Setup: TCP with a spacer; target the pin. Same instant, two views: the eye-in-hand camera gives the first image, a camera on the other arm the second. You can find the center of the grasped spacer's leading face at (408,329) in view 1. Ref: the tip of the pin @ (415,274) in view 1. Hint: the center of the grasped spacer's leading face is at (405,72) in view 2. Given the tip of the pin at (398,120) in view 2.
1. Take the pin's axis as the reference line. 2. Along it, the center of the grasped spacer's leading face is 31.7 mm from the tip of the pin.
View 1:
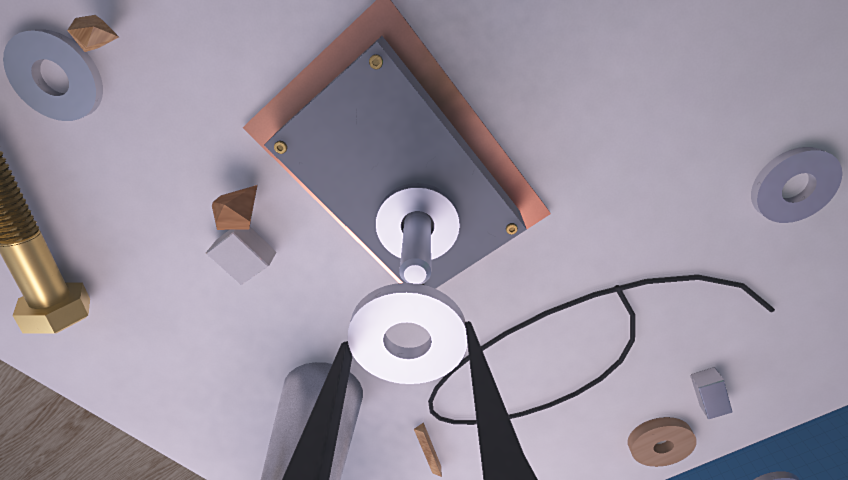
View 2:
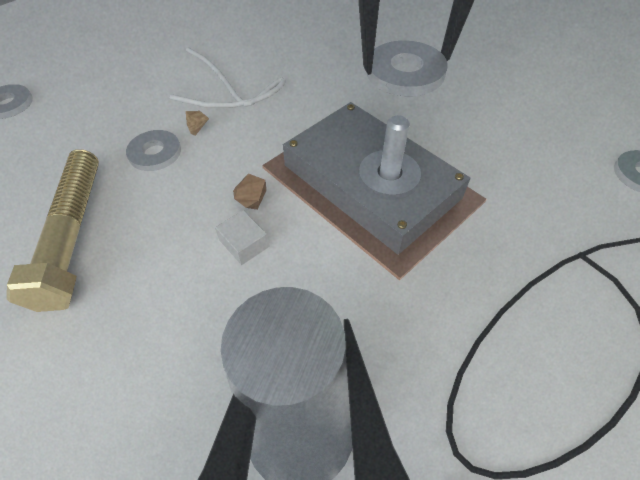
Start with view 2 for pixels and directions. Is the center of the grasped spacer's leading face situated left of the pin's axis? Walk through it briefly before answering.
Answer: Leading end at (405,72), pin at (398,120)
Gap along the axis ≈ 31.7 mm
Pushed straight on, it lands at (396,122)
Its miss has a component of 1.7 px left
Scale that way ≈ 1.76 px/mm
Offset = 1.7 / 1.76 = 1.0 mm
Answer: Yes

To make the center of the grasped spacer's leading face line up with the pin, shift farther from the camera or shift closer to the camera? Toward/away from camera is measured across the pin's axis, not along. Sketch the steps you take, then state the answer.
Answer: View 2: leading end at (405,72), pin at (398,120)
View 1: leading end at (408,329), pin at (415,274)
Let g be the gap along the axis, d the offset away from view 2's camera, and s the offset to the right in view 2
s ≈ -1.0 mm
In view 2 it looks 23.7 mm out along the axis: 0.78 g + 0.62 d = 23.7
In view 1 it looks 19.1 mm out along the axis: 0.56 g - 0.8 d + 0.2 s = 19.1
Solving: g = 31.8 mm, d = -1.8 mm
Answer: Farther

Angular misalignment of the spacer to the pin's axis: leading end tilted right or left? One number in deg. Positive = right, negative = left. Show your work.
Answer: Leading end at (405,72)
10 mm back along its center line: (408,54)
If it were straight, that would be at (408,54)
The difference has a component of 0.3 px left
At about 2.05 px/mm, that's 0.3 / 2.05 = 0.1 mm
Its back end leans asin(0.1 / 10) = 1° that way, so its leading end points right
Answer: 1
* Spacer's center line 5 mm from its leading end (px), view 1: (407,339)
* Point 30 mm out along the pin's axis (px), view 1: (412,323)
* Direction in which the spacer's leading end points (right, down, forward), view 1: [0.03, -0.50, 0.87]
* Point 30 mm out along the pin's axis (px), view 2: (407,73)
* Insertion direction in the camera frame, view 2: [0.01, 0.58, 0.81]
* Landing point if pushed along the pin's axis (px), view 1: (411,277)

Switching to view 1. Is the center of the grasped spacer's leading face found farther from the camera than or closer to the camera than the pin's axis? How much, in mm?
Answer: 1.6 mm farther

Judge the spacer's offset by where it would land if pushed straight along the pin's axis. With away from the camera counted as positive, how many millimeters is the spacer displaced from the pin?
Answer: 1.6 mm
